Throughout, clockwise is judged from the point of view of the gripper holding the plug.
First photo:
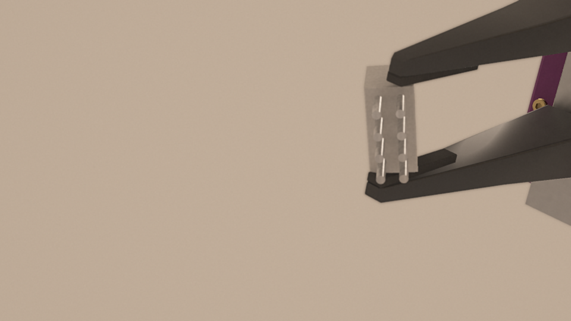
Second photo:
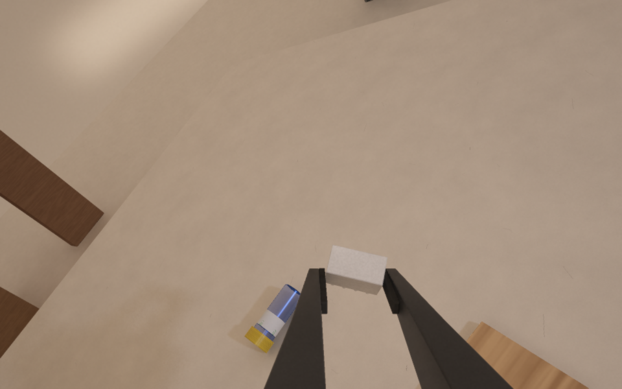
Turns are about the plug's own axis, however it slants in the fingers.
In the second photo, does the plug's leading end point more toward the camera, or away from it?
away
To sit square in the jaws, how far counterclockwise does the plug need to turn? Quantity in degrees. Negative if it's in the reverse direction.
14
